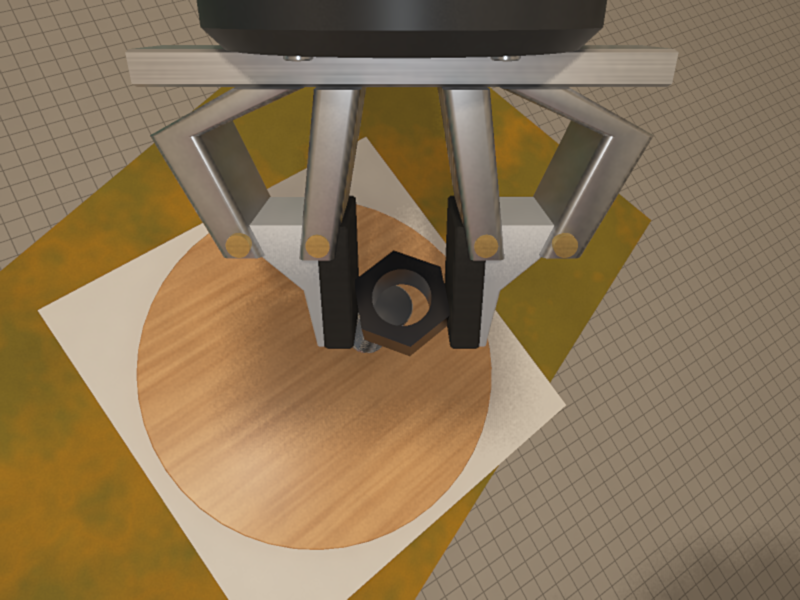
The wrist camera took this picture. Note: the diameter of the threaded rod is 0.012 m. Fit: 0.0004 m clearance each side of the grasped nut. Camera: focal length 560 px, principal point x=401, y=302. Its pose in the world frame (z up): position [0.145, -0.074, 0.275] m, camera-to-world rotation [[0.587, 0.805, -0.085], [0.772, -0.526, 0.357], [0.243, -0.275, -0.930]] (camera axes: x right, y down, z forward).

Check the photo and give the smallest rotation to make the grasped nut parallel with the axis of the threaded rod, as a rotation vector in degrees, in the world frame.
[-11, 9, 0]
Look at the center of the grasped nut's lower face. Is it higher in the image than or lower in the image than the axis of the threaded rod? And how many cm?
Lower, 0.43 cm
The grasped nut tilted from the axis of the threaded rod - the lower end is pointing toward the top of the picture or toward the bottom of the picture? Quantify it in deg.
Down, 0.6°
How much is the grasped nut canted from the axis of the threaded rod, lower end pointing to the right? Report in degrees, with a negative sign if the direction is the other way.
+14.0
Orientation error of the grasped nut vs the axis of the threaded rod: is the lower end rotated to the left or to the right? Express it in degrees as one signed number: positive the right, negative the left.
+14.0
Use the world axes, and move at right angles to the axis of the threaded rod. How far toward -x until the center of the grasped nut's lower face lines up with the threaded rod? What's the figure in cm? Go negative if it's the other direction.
+0.35
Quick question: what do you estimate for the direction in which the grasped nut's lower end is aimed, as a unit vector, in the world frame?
[0.16, 0.19, -0.97]
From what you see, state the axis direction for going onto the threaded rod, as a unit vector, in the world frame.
[0.00, 0.00, -1.00]
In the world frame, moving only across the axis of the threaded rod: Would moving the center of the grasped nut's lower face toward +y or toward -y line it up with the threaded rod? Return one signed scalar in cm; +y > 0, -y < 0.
+0.26
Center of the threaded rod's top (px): x=391, y=305
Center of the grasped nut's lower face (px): x=401, y=310
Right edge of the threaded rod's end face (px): x=413, y=306
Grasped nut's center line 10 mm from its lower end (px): x=401, y=297
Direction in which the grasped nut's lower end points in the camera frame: [0.00, 0.29, 0.96]
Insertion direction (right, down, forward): [-0.24, 0.28, 0.93]
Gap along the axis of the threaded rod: 1.09 cm
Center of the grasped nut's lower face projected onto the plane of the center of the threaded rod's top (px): x=391, y=321
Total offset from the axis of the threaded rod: 0.43 cm
